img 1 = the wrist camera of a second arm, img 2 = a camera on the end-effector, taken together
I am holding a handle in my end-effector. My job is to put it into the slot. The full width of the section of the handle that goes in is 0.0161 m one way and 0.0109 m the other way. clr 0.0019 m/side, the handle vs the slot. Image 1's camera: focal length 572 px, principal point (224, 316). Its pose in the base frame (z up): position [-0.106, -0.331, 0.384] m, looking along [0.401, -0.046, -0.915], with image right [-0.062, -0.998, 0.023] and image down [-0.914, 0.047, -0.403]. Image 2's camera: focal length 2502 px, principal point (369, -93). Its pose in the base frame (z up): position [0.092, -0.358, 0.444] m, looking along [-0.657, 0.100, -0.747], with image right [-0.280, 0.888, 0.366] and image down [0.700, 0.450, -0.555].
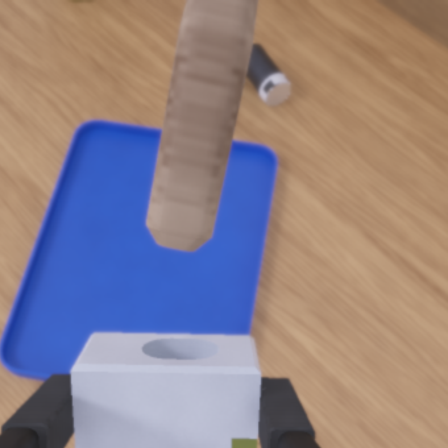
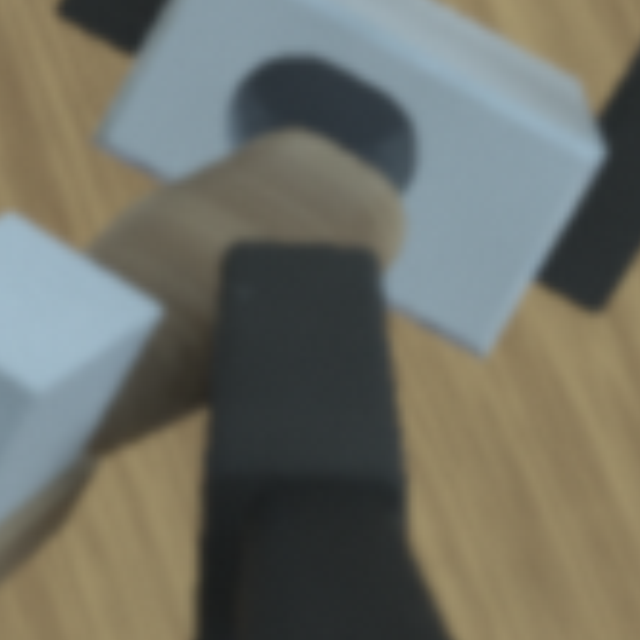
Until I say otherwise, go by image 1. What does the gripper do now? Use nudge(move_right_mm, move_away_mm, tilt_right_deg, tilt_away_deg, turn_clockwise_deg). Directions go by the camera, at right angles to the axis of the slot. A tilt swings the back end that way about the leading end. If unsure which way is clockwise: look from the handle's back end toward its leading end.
nudge(1.2, 0.7, -10, 2, -1)

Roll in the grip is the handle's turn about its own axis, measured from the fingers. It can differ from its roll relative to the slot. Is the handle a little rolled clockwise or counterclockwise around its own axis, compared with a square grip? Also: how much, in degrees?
27° clockwise

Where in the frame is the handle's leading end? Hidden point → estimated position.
(176, 246)

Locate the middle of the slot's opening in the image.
(180, 348)

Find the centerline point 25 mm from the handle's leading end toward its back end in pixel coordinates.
(196, 140)

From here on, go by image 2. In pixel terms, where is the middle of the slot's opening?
(321, 139)

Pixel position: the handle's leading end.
(327, 202)

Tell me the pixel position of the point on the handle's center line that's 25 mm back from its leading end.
(270, 242)

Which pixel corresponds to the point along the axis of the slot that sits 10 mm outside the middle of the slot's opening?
(318, 161)

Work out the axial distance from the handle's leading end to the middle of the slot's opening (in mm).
26.9

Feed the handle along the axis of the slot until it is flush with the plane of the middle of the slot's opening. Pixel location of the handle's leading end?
(335, 138)

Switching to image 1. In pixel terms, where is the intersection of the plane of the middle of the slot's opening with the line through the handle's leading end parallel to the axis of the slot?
(175, 349)
